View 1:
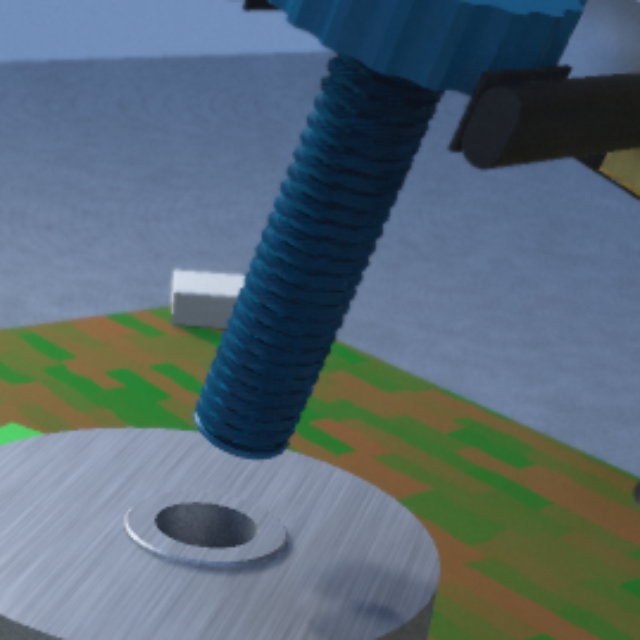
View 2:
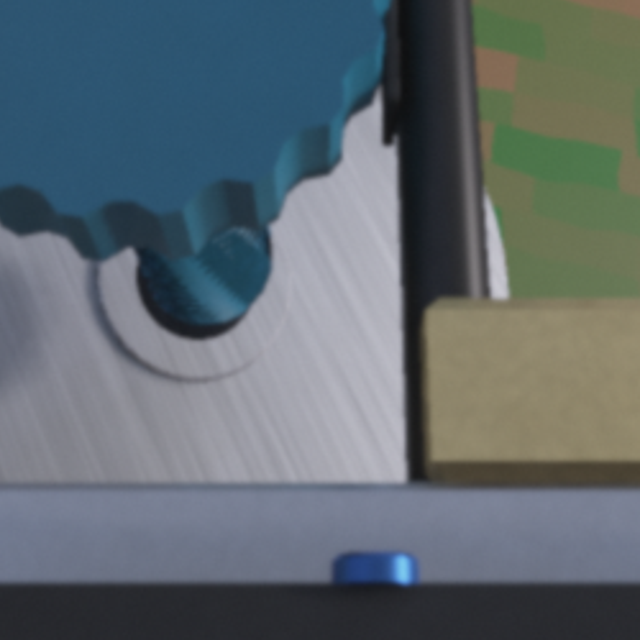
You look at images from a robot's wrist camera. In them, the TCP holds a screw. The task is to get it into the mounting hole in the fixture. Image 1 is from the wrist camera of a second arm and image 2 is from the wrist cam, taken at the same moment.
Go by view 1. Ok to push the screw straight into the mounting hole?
Not yet. Swing the screw's top 13° to the left and 12° further from the camera, pivoting on its leading end. Move the screw 3 mm to the left and 1 mm nearer to the camera. Then guide it straight in.
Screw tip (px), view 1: (239,430)
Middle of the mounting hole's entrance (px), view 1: (206,524)
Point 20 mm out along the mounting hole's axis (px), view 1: (219,409)
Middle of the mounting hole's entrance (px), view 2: (197,275)
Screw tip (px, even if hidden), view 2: (209,260)
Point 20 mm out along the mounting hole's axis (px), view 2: (234,231)
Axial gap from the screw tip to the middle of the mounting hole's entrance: 17 mm
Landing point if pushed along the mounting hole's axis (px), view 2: (180,295)
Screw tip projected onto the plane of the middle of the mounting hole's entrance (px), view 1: (228,525)
